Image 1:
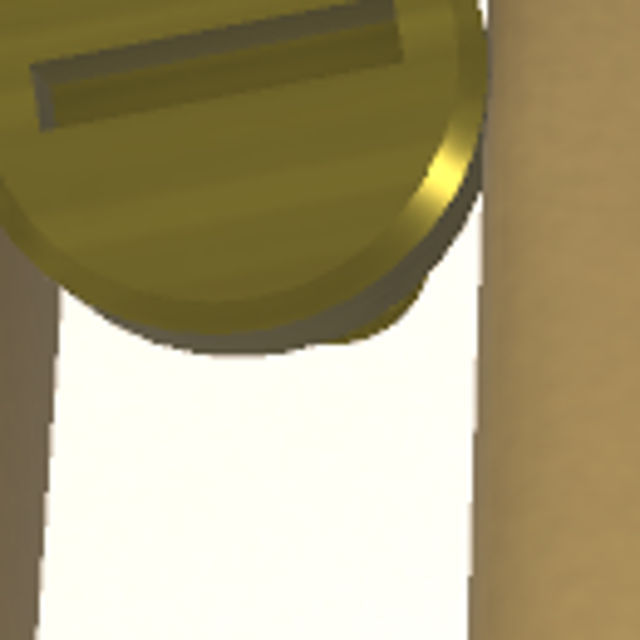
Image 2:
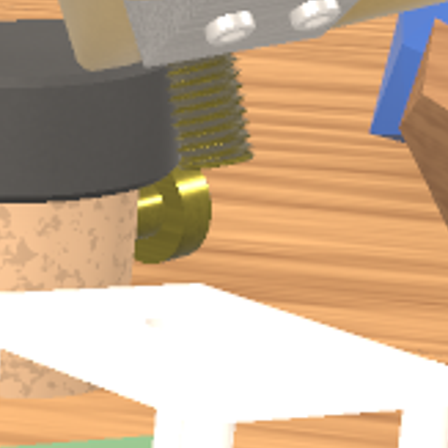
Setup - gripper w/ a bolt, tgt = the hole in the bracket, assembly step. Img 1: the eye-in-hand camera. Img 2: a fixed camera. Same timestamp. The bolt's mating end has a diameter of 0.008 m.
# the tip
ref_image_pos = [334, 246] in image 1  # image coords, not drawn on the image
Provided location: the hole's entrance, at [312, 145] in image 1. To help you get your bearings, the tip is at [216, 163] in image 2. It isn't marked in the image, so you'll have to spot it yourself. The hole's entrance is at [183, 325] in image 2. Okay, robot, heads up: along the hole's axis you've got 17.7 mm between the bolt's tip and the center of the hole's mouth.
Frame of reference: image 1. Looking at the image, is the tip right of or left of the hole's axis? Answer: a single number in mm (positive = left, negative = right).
1

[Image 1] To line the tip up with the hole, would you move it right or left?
Right

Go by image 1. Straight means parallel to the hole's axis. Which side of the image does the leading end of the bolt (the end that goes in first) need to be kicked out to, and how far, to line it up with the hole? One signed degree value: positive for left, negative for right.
11°

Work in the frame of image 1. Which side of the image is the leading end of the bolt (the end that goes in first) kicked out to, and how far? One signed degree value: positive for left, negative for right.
-11°

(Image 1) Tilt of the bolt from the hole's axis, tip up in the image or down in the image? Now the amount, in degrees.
Down, 9 deg

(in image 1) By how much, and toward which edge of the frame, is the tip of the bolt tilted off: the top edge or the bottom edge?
9° toward the bottom edge

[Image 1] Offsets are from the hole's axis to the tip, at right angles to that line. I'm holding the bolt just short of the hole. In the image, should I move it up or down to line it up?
up

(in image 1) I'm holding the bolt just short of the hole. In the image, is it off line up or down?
down
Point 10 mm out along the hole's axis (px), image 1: [334, 136]
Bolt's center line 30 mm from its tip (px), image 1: [223, 72]
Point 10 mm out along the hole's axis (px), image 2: [193, 230]
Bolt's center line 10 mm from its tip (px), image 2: [201, 65]
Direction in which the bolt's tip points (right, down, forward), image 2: [0.17, 0.97, 0.15]
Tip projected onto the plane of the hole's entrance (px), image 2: [198, 335]
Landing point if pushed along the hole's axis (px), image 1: [296, 247]
